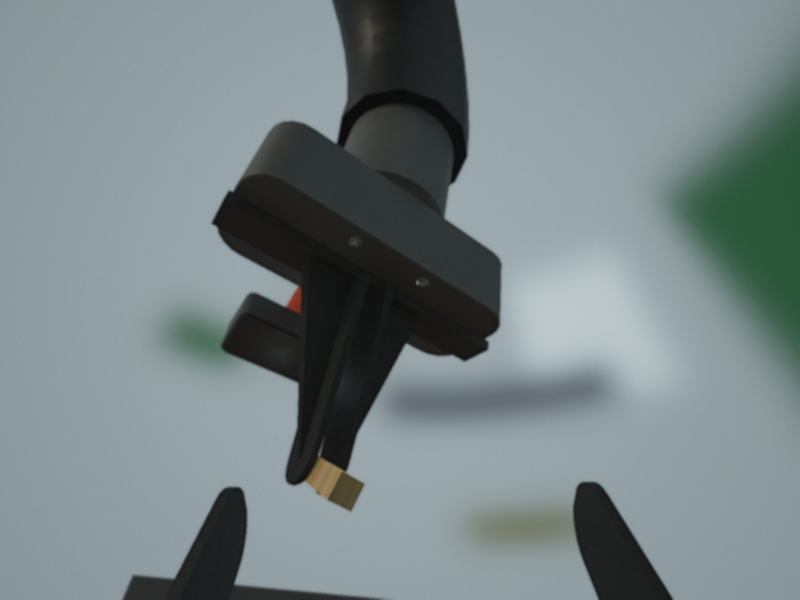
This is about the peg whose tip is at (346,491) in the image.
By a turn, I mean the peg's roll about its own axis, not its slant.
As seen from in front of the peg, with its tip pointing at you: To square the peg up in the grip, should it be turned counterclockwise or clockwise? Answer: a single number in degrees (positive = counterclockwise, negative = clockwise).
7

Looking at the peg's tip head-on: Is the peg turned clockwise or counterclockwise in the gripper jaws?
Clockwise
